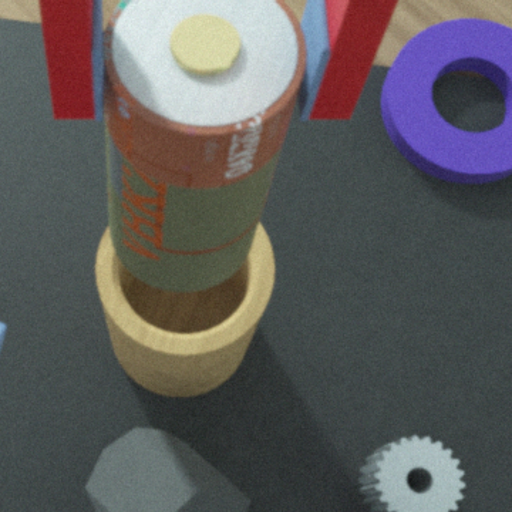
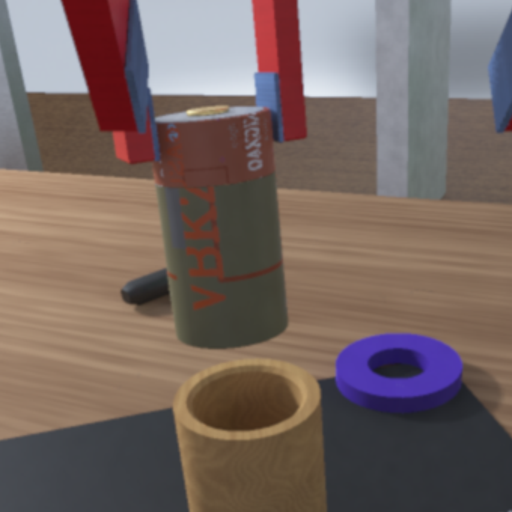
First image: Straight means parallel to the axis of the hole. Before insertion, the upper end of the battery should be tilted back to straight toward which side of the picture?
Left
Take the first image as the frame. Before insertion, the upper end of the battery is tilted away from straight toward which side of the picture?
Right
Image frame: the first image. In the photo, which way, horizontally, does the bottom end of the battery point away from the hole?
Left
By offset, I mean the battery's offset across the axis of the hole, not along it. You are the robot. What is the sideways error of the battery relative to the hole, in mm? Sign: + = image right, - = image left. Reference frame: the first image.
-1 mm
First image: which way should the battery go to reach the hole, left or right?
right
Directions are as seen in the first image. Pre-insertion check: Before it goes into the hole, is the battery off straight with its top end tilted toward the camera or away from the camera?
Its top end is tilted 8° away from the camera.
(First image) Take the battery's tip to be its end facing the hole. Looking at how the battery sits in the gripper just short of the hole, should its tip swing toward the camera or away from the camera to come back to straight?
Its tip should swing 8° away from the camera.
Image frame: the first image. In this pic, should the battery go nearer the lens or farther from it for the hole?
Nearer
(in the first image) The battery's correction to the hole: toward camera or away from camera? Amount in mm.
Toward camera, 3 mm.
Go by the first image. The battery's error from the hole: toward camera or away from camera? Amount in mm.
Away from camera, 3 mm.
